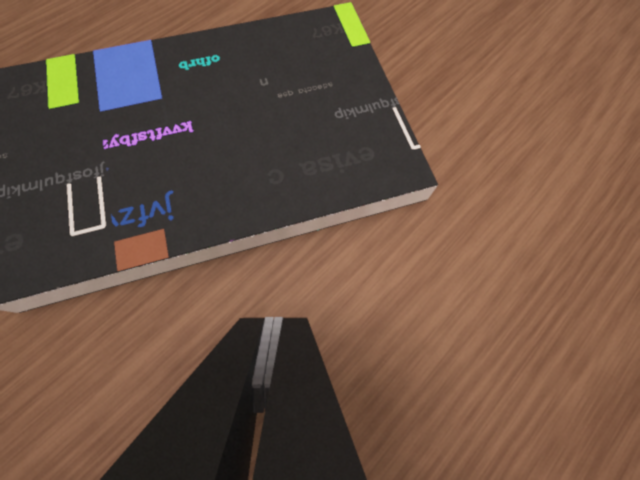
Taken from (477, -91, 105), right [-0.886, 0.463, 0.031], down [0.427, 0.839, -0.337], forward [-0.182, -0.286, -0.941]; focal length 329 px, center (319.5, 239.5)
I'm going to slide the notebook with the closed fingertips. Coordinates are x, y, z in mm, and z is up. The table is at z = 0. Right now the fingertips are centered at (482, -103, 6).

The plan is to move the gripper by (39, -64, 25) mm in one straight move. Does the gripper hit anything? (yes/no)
no

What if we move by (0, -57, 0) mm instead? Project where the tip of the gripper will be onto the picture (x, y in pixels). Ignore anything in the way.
(203, 173)
